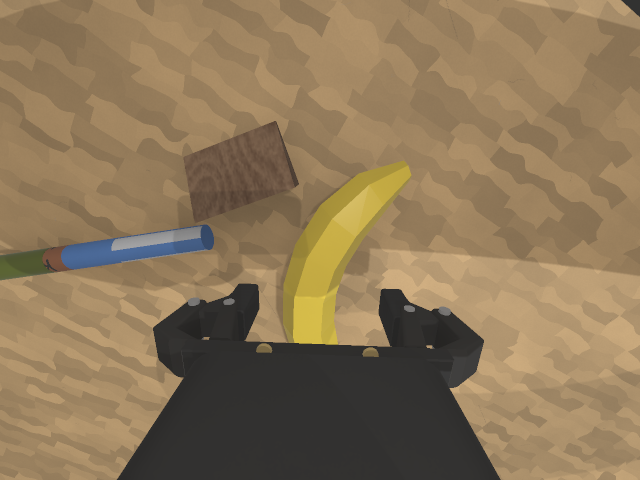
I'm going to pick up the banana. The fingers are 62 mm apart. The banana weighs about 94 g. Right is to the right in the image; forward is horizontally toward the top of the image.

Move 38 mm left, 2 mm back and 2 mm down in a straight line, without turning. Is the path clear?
Yes
